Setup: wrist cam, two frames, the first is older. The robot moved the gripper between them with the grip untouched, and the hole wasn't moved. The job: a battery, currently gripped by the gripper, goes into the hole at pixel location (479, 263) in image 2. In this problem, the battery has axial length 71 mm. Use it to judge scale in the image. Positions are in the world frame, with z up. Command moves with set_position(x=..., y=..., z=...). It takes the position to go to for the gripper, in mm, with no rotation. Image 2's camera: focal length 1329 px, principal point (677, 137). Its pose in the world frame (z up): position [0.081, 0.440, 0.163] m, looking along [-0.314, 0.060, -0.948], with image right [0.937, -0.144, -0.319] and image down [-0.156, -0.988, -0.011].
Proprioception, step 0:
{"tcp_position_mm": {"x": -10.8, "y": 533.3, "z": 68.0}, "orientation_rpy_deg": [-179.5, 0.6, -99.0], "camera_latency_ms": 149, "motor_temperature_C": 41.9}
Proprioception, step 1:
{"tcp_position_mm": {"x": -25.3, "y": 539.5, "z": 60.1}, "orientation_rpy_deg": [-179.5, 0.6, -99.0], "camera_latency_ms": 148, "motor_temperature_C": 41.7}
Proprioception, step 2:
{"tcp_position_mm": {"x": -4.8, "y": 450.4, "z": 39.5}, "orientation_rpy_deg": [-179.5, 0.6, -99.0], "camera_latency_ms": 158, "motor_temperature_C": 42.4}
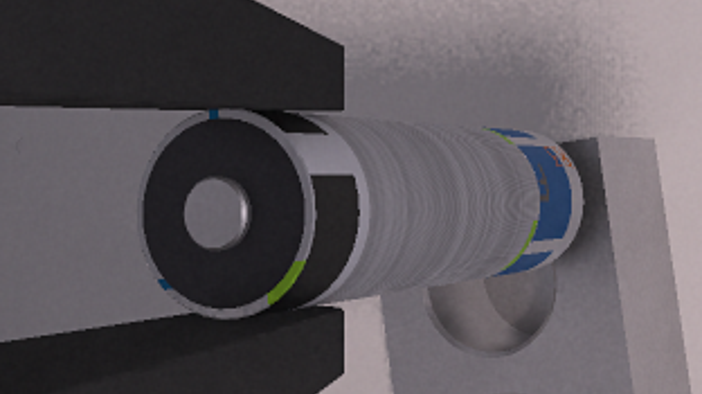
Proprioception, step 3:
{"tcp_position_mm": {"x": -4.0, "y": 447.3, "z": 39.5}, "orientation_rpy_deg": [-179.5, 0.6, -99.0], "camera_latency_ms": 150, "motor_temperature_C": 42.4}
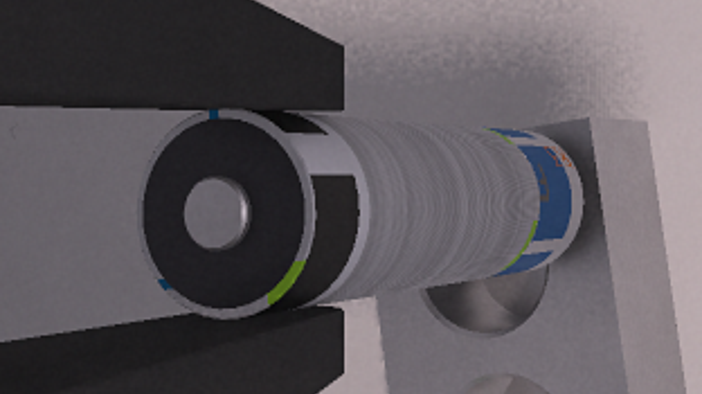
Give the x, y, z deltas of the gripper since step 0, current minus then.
{"x": 6.8, "y": -86.0, "z": -28.5}

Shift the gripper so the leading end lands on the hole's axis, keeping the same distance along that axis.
set_position(x=-14.1, y=438.9, z=39.5)
